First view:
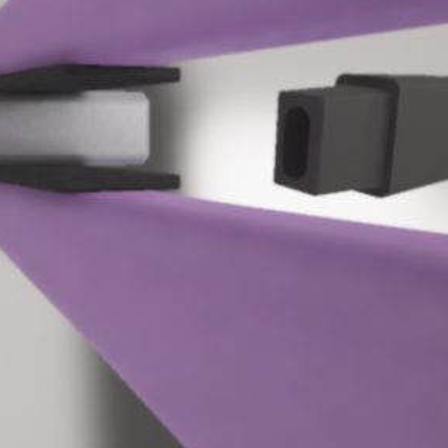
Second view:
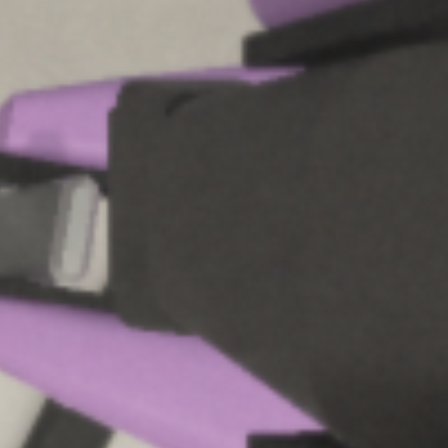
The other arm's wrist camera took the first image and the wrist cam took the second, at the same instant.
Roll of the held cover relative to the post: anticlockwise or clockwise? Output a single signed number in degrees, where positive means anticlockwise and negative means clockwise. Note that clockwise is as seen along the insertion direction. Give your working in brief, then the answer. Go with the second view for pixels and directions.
Across its leading end, its midline runs from (159, 290) to (160, 106)
Matched to the post, that would run from (143, 289) to (176, 107)
So it's rolled about 10° anticlockwise
=> 10
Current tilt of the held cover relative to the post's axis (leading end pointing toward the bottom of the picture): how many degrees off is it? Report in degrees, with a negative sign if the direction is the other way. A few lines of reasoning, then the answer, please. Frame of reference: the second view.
Leading end at (159, 198)
50 mm back along its center line: (318, 230)
If it were straight, that would be at (446, 167)
The difference has a component of 64.7 px toward the bottom of the picture
At about 19.64 px/mm, that's 64.7 / 19.64 = 3.3 mm
Its tail end leans asin(3.3 / 50) = 4° that way, so its leading end points toward the top of the picture
=> -4
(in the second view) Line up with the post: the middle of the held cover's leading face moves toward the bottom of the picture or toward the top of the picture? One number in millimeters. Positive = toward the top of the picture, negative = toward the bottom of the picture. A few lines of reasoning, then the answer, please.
Leading end at (159, 198), post at (77, 230)
Gap along the axis ≈ 22.7 mm
Pushed straight on, it lands at (82, 207)
Its miss has a component of 22.9 px toward the top of the picture
Scale that way ≈ 11.53 px/mm
Offset = 22.9 / 11.53 = 2.0 mm
=> -2.0
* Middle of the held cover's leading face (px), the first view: (295, 143)
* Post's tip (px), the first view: (145, 128)
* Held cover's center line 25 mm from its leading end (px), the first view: (423, 127)
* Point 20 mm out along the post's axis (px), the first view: (277, 128)
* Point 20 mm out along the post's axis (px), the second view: (143, 225)
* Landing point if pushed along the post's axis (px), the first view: (146, 143)
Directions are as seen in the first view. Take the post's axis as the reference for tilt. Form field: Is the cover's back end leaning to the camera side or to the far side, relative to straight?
The back end leans 7° to the far side.
